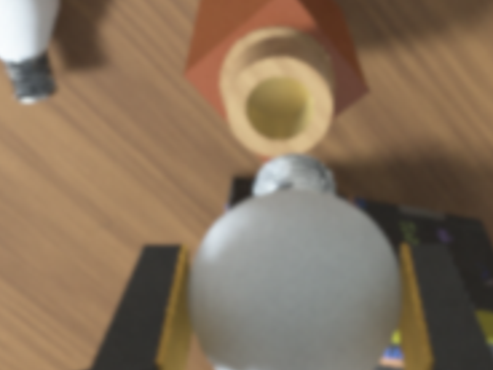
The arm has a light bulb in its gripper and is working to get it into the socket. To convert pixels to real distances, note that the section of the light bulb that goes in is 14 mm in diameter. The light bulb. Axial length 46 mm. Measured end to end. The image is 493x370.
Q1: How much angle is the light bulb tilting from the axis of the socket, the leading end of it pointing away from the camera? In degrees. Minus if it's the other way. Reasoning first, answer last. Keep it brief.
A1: Leading end at [295, 187]
30 mm back along its center line: [295, 289]
If it were straight, that would be at [304, 286]
The difference has a component of 2.6 px away from the camera
At about 5.82 px/mm, that's 2.6 / 5.82 = 0.4 mm
Its tail end leans asin(0.4 / 30) = 1° that way, so its leading end points towards the camera
=> -1

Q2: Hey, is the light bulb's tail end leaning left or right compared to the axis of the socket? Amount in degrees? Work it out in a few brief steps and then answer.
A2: Leading end at [295, 187]
30 mm back along its center line: [295, 289]
If it were straight, that would be at [304, 286]
The difference has a component of 9.6 px left
At about 7.09 px/mm, that's 9.6 / 7.09 = 1.4 mm
Its tail end leans asin(1.4 / 30) = 3° that way, so its leading end points right
=> Left, 3°

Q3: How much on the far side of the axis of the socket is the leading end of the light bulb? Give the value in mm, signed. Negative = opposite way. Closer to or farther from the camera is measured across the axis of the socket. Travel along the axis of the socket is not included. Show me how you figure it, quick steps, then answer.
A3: Leading end at [295, 187], socket at [279, 109]
Gap along the axis ≈ 44.6 mm
Pushed straight in, it lands at [286, 92]
Its miss has a component of 15.8 px towards the camera
Scale that way ≈ 4.3 px/mm
Offset = 15.8 / 4.3 = 3.7 mm
=> -3.7
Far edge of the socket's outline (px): [282, 141]
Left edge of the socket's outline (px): [245, 112]
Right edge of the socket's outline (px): [314, 106]
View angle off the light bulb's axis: 29°
